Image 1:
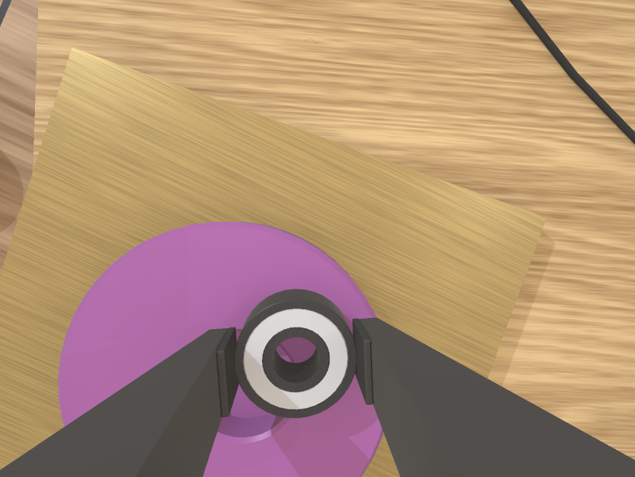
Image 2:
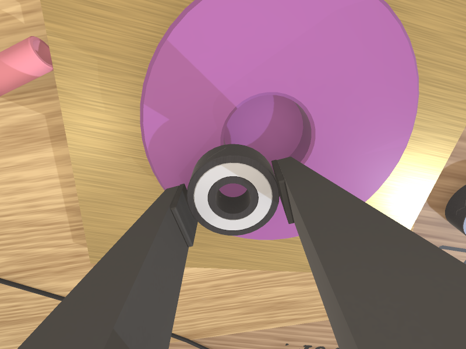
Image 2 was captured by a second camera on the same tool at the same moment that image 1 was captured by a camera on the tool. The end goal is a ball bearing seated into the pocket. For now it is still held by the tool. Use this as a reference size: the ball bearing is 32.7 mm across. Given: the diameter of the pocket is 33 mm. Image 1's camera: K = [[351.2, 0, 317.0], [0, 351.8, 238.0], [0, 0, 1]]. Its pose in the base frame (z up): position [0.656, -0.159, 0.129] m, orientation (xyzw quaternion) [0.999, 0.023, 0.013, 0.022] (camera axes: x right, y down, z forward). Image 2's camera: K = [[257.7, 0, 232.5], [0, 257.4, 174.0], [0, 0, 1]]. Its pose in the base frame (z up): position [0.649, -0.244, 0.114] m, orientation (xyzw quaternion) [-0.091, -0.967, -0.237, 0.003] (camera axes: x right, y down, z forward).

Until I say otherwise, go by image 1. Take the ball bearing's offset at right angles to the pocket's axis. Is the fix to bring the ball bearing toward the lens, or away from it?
Away from the lens, 17.6 mm.
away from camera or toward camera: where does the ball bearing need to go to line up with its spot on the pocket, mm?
away from camera, 17.6 mm
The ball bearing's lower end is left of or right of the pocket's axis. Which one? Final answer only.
right
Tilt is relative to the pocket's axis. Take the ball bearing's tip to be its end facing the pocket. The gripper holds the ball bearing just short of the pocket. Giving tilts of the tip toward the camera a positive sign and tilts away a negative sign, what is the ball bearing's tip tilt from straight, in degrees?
+2°
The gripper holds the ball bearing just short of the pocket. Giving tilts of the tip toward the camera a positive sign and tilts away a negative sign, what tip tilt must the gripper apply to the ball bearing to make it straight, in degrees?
-2°
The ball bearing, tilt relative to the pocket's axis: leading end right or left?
left
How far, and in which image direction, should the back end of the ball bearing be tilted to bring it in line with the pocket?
3° to the left
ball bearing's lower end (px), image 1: x=296, y=342
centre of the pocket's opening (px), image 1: x=241, y=386
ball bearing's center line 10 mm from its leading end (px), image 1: x=296, y=357
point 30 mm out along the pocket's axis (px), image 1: x=215, y=451
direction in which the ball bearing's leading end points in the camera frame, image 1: [-0.06, -0.09, 0.99]
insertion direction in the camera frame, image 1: [-0.03, -0.04, 1.00]
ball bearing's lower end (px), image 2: x=233, y=183
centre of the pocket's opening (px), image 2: x=268, y=141
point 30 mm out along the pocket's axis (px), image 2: x=287, y=179
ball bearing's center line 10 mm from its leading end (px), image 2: x=233, y=196
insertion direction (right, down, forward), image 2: [-0.05, -0.46, 0.89]
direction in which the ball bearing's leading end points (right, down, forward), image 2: [0.00, -0.43, 0.90]
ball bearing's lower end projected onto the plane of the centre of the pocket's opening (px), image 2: x=232, y=182
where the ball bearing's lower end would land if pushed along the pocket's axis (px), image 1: x=296, y=341
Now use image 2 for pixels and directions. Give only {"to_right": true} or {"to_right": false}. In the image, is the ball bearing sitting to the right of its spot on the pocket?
{"to_right": false}
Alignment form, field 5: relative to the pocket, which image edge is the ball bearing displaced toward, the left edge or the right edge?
Left edge
